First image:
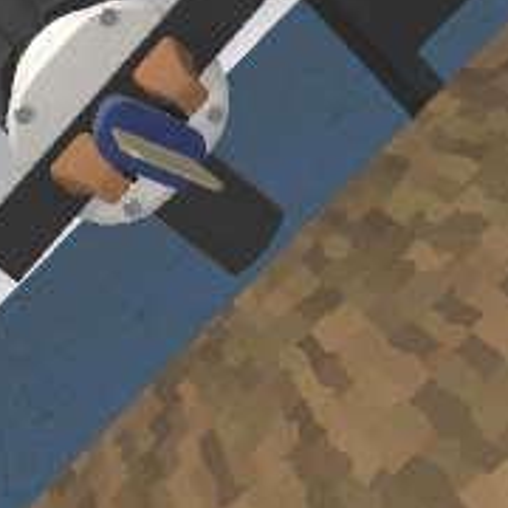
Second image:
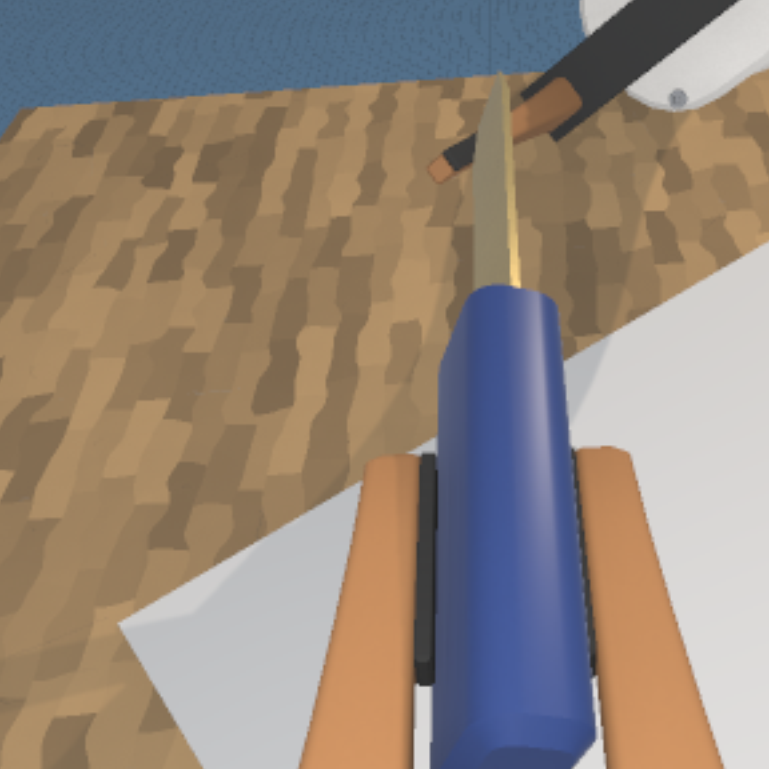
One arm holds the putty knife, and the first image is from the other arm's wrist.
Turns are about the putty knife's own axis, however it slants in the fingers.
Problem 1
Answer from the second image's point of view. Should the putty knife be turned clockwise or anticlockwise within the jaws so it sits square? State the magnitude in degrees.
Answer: Anticlockwise, 19 degrees

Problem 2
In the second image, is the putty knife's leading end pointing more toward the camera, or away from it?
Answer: Away
